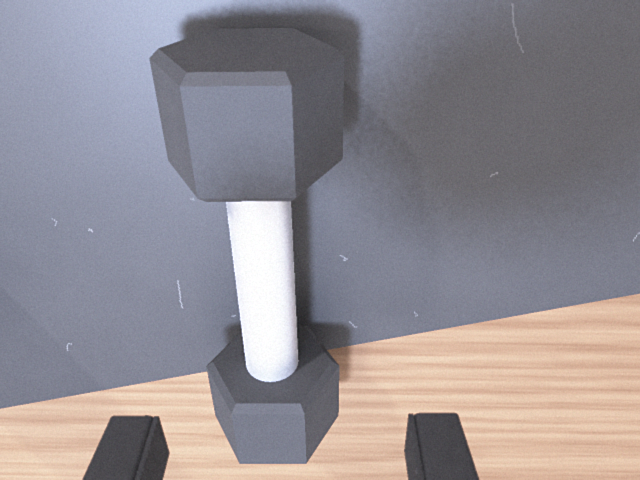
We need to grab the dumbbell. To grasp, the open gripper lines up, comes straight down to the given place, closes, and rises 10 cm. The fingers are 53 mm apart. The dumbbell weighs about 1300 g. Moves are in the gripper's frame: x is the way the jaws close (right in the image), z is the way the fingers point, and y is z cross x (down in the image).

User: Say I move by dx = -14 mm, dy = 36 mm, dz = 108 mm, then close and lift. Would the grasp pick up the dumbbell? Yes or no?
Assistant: Yes

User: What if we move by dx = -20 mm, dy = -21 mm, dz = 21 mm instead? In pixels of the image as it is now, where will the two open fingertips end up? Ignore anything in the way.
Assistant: [81, 298] and [311, 295]
